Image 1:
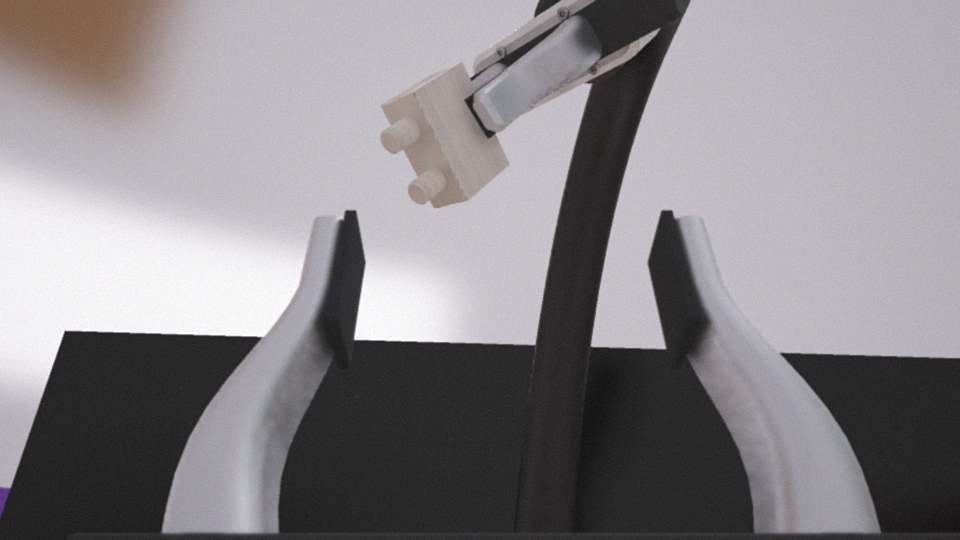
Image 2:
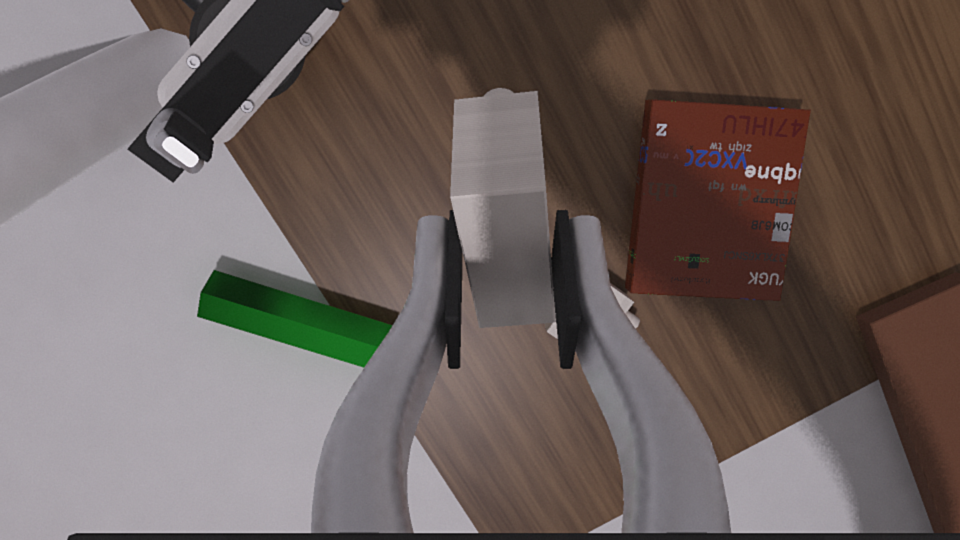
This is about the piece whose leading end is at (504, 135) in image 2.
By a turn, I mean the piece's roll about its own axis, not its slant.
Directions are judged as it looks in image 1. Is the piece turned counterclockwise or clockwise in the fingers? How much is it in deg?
7 deg clockwise

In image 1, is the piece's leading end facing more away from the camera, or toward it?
Toward

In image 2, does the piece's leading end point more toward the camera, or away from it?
Away
